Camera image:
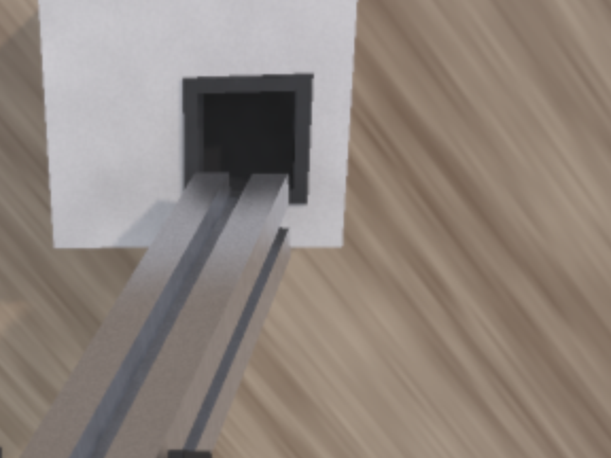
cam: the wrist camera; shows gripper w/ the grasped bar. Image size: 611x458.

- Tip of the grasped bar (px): (243, 215)
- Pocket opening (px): (246, 142)
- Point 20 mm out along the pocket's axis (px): (243, 157)
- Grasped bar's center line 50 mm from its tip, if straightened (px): (233, 279)
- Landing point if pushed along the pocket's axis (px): (244, 207)

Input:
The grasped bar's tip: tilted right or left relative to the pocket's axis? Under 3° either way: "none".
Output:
Right

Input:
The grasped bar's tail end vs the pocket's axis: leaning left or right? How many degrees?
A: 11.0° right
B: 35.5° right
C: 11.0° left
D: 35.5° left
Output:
C

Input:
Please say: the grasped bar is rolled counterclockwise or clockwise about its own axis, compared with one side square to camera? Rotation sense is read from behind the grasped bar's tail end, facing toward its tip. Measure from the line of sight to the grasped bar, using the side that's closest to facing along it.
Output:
Counterclockwise

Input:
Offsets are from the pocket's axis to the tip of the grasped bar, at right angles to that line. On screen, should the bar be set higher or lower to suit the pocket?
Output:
higher

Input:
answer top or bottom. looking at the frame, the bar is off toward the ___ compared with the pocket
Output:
bottom

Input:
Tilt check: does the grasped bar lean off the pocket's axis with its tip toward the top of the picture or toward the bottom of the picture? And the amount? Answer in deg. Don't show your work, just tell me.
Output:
Up, 16.5°

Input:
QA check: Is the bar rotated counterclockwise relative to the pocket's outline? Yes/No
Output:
Yes

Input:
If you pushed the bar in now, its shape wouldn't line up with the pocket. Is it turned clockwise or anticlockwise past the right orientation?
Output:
It's turned anticlockwise past it.
